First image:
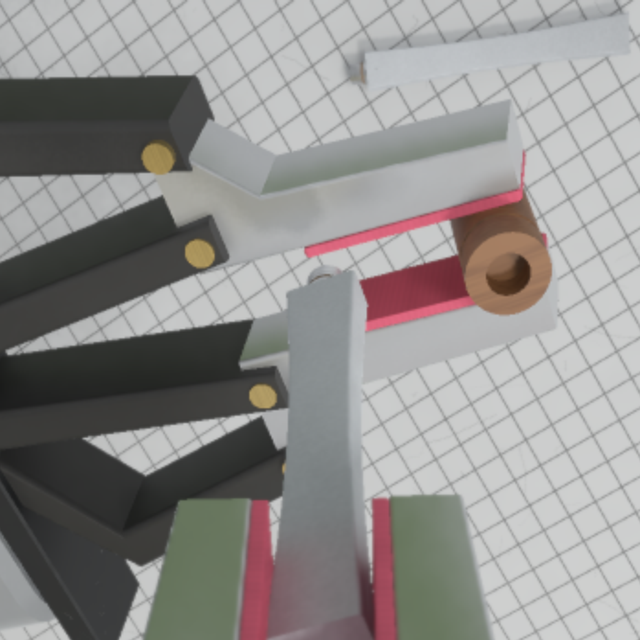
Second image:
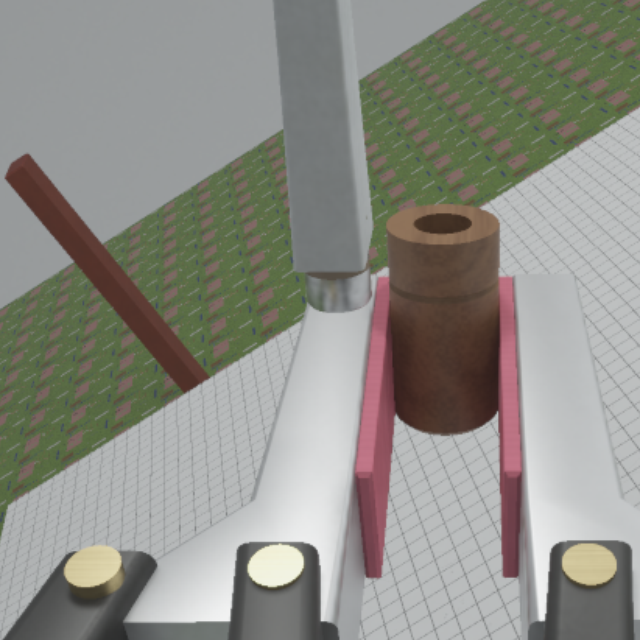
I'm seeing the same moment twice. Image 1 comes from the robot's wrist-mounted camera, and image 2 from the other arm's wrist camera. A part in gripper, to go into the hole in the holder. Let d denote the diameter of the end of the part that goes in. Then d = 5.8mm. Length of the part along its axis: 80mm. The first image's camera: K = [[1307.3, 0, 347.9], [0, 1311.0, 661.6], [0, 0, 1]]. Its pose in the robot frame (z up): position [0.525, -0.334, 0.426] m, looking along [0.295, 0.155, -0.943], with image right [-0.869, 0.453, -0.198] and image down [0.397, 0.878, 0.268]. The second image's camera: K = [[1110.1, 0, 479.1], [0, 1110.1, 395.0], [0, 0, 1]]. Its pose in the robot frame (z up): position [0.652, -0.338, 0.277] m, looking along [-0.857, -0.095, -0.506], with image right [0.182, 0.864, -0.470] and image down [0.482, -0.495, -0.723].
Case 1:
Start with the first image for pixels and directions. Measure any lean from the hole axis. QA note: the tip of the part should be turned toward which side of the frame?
Left

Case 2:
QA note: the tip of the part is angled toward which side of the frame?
Right

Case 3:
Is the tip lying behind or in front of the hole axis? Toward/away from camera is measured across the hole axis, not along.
In front

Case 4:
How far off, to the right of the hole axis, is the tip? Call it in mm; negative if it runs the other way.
-25

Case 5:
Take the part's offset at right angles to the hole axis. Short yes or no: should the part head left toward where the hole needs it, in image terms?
No
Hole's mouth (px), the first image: (508, 274)
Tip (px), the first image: (327, 283)
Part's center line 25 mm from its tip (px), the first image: (325, 370)
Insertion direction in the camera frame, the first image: [-0.04, -0.65, 0.76]
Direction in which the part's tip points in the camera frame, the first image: [-0.01, -0.65, 0.76]
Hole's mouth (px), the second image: (442, 223)
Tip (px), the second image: (339, 299)
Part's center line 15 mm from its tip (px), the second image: (325, 135)
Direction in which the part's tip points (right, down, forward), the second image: [0.01, 0.85, 0.52]
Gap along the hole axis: 2 mm
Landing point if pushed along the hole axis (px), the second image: (341, 319)
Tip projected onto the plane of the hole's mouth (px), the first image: (326, 277)
